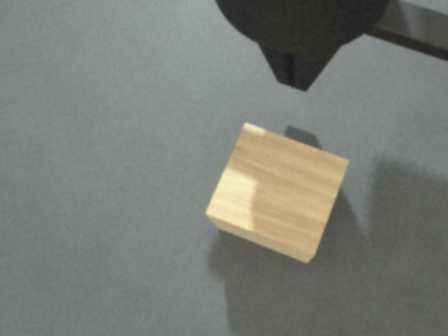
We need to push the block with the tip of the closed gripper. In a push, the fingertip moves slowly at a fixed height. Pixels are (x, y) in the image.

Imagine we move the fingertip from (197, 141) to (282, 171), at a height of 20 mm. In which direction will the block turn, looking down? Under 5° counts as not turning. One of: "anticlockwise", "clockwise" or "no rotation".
clockwise
